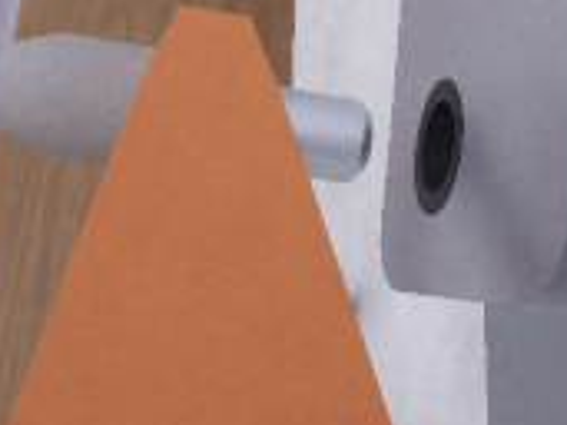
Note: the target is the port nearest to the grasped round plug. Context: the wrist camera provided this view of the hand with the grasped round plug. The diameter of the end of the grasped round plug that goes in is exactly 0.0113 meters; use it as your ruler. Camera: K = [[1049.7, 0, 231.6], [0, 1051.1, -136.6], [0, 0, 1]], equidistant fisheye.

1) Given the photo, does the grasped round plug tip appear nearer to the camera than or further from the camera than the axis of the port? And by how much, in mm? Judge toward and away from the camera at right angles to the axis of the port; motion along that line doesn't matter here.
7 mm further
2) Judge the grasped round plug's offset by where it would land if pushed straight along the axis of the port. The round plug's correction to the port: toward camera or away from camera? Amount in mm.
Toward camera, 7 mm.
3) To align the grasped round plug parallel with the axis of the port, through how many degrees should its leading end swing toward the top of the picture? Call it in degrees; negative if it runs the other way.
1
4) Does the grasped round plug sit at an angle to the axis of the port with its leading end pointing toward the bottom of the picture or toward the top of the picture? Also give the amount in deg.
1 degree down
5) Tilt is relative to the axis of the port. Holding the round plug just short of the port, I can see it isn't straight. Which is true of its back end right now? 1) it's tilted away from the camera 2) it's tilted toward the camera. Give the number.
1
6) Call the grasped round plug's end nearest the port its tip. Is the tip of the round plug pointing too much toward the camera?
Yes
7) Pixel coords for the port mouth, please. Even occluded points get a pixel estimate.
(437, 146)
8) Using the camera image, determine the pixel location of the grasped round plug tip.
(365, 142)
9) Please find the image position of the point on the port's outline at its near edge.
(453, 148)
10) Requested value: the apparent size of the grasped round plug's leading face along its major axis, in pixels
60
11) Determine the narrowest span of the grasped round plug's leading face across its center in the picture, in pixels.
14
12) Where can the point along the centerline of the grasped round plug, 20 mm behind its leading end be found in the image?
(213, 120)
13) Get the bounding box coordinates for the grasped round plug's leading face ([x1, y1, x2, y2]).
[357, 112, 373, 172]
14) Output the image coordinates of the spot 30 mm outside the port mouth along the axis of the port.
(201, 117)
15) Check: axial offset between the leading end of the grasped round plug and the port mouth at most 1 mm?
no
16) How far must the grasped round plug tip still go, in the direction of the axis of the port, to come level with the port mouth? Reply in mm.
8 mm
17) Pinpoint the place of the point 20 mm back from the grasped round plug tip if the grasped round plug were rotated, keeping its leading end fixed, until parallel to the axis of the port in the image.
(213, 122)
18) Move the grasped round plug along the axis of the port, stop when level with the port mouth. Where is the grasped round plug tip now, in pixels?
(420, 148)
